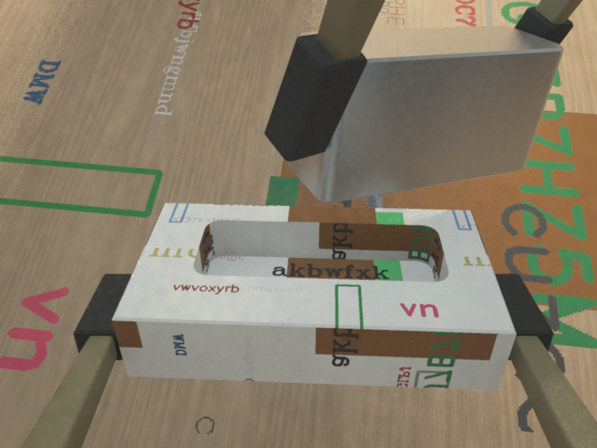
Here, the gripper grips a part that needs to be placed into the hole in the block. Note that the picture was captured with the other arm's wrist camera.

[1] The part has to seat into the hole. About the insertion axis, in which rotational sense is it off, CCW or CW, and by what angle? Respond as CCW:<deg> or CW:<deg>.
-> CCW:27

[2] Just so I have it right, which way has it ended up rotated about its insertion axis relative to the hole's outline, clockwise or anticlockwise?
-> Anticlockwise

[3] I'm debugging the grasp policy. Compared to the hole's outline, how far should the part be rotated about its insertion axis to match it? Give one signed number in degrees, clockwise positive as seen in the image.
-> 27°

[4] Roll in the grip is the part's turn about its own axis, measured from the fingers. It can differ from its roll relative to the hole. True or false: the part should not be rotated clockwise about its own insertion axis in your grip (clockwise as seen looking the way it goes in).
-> True

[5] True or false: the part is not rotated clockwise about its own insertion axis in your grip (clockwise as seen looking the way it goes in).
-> False

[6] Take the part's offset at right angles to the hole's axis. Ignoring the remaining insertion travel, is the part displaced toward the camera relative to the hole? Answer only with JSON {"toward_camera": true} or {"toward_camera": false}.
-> {"toward_camera": false}

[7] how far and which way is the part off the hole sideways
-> 17.1 mm right

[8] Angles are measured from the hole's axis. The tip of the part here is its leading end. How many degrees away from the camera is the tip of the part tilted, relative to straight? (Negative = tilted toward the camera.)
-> -4°

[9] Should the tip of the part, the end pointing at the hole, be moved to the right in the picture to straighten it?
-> Yes

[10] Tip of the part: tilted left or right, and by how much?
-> Left by 4°
